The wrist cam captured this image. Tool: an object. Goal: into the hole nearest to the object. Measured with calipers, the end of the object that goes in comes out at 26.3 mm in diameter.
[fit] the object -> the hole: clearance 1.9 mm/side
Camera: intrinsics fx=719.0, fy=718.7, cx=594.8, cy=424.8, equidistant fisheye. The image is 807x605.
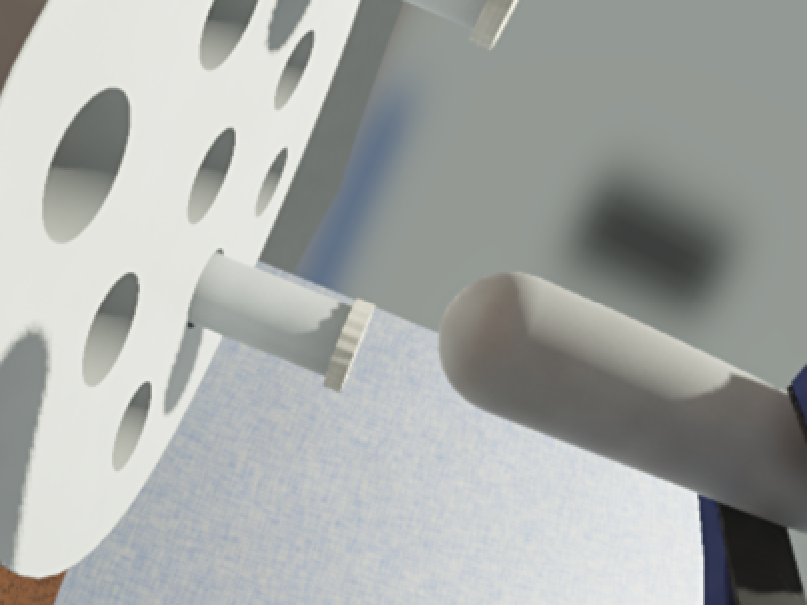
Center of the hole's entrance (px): (88, 165)
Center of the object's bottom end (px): (444, 316)
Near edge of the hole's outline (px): (54, 151)
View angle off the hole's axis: 64 deg
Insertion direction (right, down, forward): [-0.88, -0.35, -0.32]
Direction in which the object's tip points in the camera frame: [-0.88, -0.35, -0.32]
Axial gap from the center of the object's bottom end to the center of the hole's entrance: 74 mm
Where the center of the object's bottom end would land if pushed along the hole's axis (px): (85, 172)
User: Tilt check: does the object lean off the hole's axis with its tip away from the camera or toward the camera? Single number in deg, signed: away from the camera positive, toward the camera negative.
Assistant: 0
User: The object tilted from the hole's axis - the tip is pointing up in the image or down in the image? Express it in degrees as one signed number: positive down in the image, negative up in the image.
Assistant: 0
